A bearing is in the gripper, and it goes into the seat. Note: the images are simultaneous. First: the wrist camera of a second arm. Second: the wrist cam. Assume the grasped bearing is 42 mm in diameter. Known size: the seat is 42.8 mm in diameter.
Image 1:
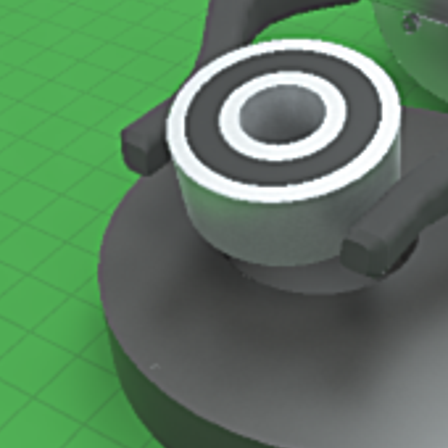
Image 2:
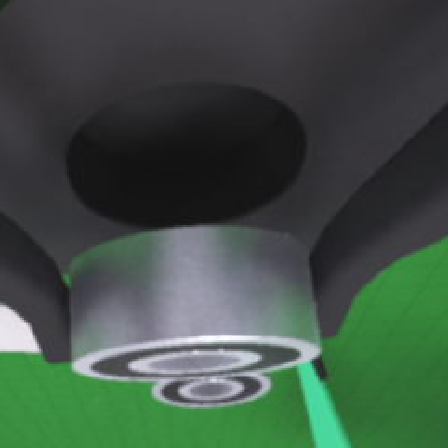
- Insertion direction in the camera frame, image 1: [0.00, 0.71, 0.71]
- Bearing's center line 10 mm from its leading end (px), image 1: [286, 143]
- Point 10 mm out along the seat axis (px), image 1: [317, 184]

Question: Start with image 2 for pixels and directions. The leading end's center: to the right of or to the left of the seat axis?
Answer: Left
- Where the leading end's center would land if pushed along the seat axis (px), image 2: [179, 194]
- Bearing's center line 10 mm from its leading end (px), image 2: [190, 321]
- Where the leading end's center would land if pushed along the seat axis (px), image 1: [291, 243]

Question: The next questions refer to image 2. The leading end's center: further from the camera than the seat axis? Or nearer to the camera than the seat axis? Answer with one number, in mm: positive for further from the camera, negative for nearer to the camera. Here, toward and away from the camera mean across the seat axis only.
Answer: 8.3

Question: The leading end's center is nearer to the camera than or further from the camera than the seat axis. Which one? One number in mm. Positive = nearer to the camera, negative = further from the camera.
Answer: -8.3
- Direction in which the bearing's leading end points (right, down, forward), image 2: [-0.04, -0.95, 0.31]
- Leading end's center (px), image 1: [291, 181]
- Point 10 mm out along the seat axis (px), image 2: [188, 215]

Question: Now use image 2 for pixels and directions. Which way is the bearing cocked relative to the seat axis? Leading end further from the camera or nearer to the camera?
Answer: Nearer

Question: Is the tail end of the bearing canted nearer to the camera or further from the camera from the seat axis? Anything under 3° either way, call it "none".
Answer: Further
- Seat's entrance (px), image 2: [184, 167]
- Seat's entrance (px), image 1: [316, 222]
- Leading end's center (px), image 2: [186, 267]

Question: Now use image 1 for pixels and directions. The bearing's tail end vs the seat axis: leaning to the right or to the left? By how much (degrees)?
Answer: 5° left

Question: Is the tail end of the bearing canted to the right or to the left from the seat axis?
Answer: Left
